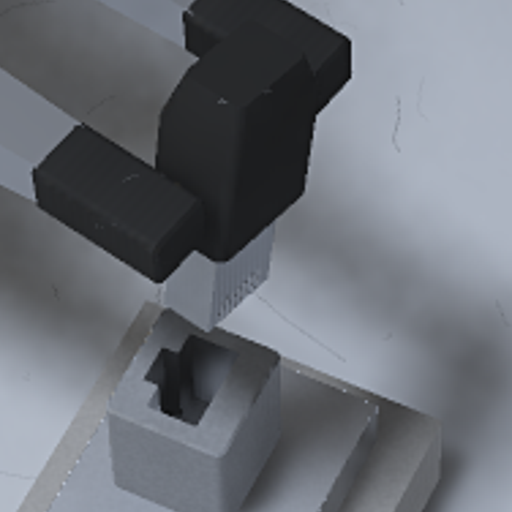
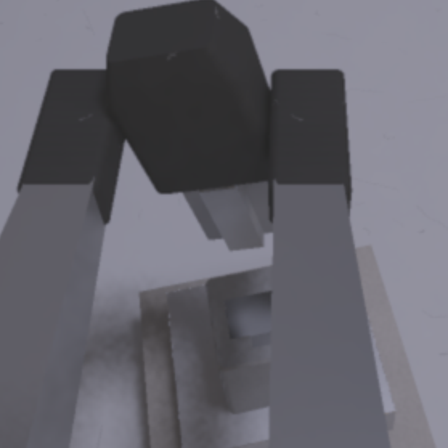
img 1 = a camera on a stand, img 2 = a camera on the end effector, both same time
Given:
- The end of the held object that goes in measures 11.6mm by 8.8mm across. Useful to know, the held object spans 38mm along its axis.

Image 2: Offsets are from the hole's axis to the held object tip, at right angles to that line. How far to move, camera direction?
4 mm toward the camera.

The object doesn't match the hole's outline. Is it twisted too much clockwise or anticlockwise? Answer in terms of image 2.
clockwise

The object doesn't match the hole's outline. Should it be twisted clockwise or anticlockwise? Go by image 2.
anticlockwise

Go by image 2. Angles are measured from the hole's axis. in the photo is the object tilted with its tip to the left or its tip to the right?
right

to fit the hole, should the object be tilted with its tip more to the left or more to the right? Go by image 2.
left

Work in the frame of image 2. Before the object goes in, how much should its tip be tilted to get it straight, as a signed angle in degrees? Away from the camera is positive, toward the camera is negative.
+2°

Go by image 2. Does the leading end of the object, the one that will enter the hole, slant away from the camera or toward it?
toward
